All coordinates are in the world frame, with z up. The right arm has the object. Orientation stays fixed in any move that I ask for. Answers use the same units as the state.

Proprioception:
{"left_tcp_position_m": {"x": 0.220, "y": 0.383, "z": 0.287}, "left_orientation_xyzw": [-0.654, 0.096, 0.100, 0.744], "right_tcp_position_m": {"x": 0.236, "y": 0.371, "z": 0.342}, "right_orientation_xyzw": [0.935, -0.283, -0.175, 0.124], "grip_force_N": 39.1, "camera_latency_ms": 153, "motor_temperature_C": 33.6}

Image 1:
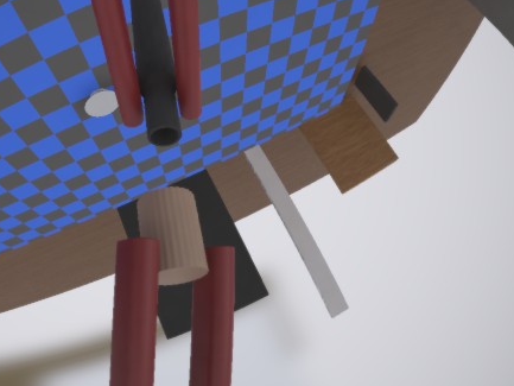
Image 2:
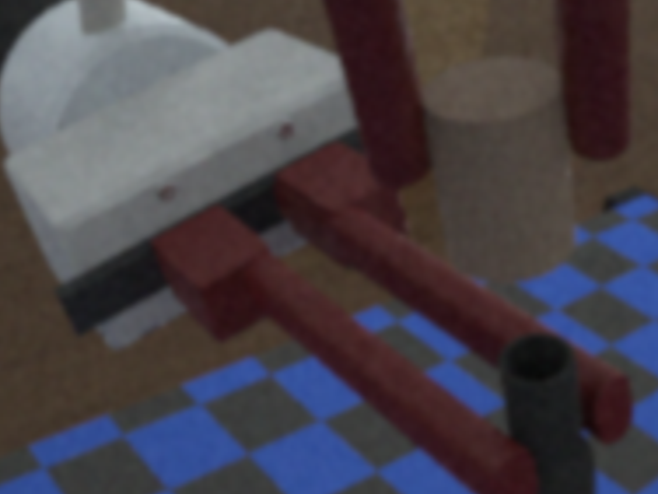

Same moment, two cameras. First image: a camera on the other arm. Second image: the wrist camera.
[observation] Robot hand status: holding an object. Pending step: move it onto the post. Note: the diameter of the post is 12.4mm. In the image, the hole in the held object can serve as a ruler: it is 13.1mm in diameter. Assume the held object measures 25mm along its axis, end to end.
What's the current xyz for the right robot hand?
{"x": 0.236, "y": 0.371, "z": 0.342}

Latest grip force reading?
39.1 N

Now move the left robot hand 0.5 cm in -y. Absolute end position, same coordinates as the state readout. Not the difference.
{"x": 0.220, "y": 0.378, "z": 0.287}
